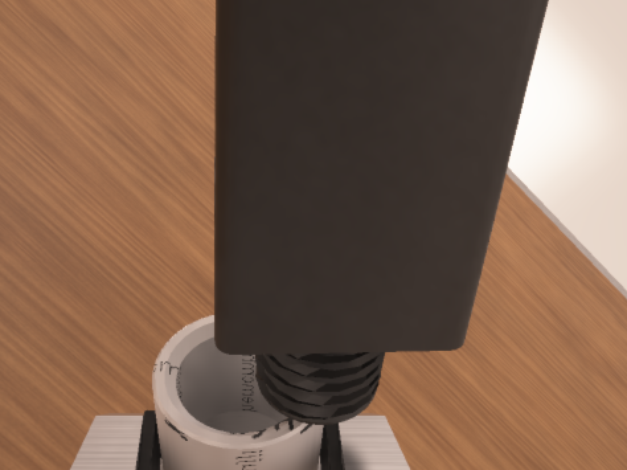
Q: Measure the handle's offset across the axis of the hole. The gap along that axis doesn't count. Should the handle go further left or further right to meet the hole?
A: left
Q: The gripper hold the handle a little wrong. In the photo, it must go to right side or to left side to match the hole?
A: Left side
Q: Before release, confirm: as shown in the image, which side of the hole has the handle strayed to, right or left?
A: Right
